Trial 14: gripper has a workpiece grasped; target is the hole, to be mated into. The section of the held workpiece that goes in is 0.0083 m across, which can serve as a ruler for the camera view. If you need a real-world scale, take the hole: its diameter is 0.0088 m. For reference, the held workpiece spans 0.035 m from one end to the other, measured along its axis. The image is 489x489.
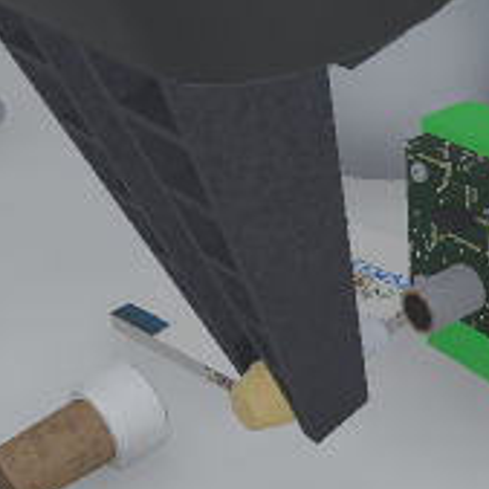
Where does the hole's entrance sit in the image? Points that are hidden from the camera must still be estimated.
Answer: (417, 312)

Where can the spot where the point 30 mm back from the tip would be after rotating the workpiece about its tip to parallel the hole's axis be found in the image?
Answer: (261, 389)

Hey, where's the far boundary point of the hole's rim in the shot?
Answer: (407, 316)

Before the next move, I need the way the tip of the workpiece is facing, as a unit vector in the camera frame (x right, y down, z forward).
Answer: [0.72, -0.44, 0.53]

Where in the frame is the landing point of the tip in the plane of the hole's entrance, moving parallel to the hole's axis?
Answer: (418, 309)

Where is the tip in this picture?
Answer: (379, 329)

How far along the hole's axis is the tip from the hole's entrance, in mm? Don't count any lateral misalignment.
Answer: 11.1 mm

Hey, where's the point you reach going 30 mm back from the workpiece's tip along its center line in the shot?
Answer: (265, 397)
